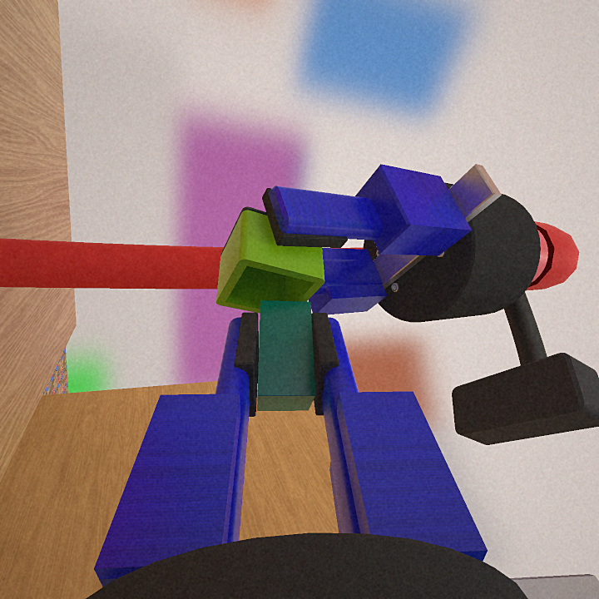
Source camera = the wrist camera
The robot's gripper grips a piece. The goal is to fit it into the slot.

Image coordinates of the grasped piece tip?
(283, 313)

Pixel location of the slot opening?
(268, 292)

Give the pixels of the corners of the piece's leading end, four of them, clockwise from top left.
(260, 300), (310, 301), (304, 324), (259, 323)

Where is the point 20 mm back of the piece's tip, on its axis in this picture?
(284, 360)

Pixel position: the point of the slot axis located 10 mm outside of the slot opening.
(268, 315)

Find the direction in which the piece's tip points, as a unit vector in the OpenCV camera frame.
[-0.03, -0.85, 0.52]

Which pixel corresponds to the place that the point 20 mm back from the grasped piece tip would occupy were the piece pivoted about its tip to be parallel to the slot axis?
(284, 360)

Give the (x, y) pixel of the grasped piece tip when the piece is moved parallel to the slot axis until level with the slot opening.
(283, 304)

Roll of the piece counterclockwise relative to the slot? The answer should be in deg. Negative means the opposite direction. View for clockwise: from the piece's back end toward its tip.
19.9

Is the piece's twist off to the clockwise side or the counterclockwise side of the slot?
counterclockwise

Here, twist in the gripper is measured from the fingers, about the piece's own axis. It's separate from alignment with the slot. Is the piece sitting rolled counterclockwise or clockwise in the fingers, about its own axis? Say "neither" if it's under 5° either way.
neither

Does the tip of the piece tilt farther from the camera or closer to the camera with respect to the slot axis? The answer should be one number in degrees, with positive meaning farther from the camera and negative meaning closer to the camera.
0.2

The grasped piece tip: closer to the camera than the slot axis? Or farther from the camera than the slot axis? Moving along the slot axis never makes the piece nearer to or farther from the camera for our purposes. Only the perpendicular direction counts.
farther

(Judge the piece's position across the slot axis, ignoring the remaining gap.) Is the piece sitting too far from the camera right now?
Yes

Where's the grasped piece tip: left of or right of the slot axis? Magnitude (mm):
6.0 mm right

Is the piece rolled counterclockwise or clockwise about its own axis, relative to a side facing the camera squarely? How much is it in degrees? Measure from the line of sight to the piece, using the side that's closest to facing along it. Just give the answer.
4.3° clockwise
